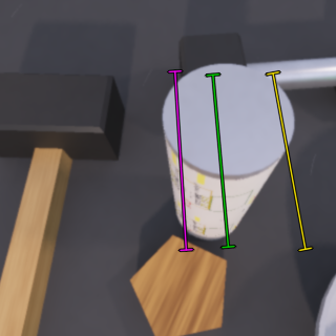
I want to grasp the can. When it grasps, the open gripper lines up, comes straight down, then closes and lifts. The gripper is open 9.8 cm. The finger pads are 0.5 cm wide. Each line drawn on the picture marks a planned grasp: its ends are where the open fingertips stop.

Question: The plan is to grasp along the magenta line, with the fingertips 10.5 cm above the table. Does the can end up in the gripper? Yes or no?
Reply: No
